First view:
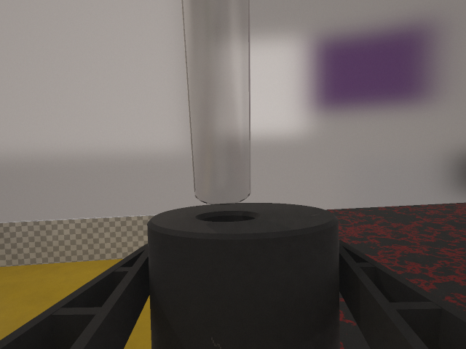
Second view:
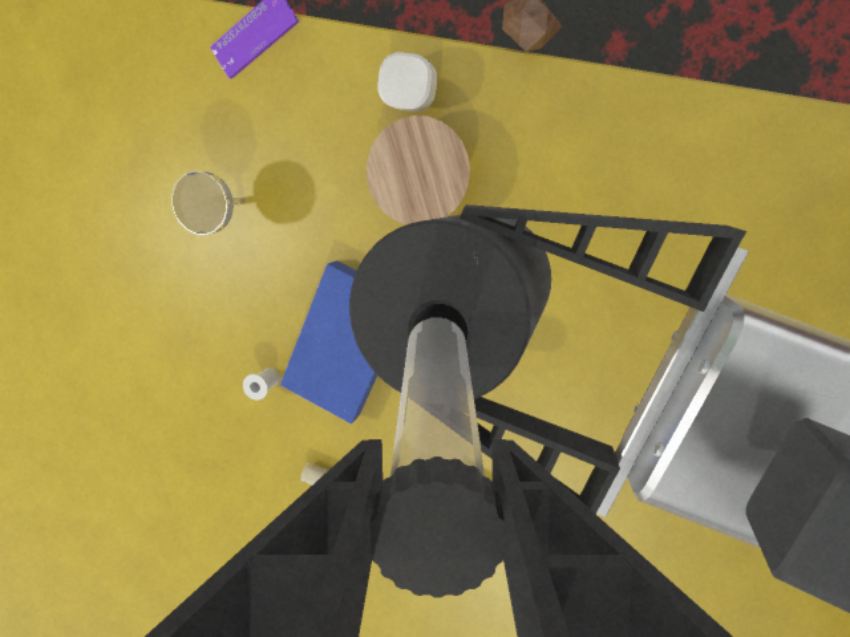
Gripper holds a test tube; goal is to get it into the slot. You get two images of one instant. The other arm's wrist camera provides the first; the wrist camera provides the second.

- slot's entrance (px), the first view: (228, 215)

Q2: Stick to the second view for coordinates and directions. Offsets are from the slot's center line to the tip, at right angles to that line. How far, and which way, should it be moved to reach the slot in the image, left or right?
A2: 1 mm left

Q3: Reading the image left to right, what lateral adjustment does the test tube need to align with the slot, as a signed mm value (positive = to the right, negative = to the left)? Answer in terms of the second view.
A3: -1 mm

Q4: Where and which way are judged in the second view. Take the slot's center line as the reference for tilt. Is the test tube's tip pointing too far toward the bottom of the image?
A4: No

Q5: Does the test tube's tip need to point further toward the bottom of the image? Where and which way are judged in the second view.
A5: Yes
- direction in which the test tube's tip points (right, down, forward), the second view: [0.01, -0.30, 0.95]
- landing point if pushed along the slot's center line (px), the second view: (442, 338)
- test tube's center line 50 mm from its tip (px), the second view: (437, 411)
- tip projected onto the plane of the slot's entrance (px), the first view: (223, 216)
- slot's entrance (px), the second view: (439, 332)
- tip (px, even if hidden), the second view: (436, 343)
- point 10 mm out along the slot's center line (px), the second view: (431, 339)

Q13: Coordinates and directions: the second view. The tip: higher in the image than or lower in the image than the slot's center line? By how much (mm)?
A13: lower, 2 mm

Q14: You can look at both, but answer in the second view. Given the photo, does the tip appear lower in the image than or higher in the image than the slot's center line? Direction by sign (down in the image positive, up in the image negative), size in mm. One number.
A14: 2
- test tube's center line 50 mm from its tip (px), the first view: (217, 38)
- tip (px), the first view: (222, 194)
